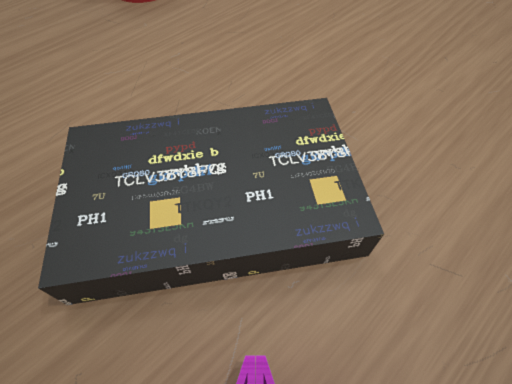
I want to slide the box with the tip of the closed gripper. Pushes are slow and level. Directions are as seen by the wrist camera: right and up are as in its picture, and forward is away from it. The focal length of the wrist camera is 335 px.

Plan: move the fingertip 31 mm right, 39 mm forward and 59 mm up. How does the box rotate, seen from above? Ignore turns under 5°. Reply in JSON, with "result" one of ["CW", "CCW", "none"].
{"result": "CCW"}

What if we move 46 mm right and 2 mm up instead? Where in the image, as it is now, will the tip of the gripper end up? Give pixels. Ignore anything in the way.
(370, 365)

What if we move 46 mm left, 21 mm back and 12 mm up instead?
(118, 368)

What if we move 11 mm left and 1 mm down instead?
(226, 372)

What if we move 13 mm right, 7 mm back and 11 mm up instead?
(290, 350)

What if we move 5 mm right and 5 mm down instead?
(268, 383)
